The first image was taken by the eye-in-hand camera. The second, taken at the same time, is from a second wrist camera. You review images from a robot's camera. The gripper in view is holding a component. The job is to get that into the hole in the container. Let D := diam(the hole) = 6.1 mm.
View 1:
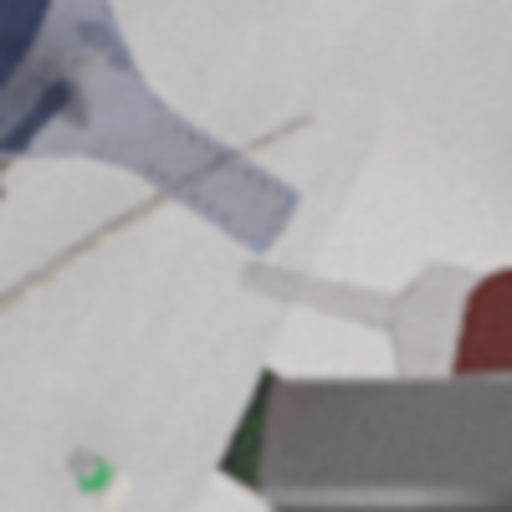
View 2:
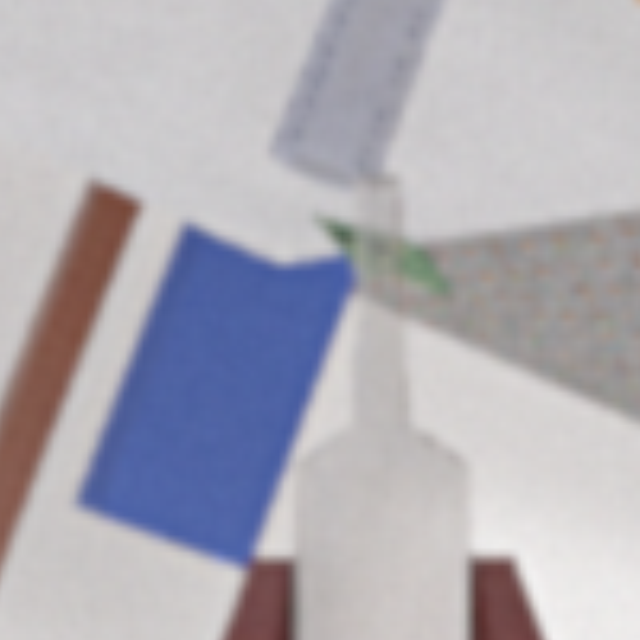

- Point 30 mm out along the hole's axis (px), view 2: (191, 513)
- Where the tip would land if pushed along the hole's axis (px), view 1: (230, 263)
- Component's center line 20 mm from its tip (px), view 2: (381, 449)

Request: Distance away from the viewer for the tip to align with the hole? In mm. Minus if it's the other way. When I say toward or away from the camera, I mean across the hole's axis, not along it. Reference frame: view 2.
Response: 11.9
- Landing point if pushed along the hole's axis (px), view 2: (388, 151)

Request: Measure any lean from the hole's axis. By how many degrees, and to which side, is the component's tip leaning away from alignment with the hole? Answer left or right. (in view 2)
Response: 21 degrees, left
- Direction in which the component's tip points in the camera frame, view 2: [-0.01, -1.00, 0.10]
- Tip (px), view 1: (246, 274)
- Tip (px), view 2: (378, 178)

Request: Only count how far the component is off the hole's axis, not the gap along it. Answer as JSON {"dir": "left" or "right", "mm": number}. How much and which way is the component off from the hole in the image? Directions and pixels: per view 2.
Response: {"dir": "right", "mm": 4.4}
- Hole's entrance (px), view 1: (279, 223)
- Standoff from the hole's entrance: 2.2 mm

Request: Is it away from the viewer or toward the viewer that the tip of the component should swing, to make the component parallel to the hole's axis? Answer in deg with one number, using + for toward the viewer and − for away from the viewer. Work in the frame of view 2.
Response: -6

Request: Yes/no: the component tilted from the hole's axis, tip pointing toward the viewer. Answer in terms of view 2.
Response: Yes
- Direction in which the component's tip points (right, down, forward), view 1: [-0.95, -0.24, 0.21]
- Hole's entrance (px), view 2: (321, 170)
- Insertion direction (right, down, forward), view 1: [-0.84, -0.54, 0.00]

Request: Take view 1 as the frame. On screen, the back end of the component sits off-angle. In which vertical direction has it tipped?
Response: Up

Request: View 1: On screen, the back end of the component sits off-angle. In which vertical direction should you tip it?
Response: Down
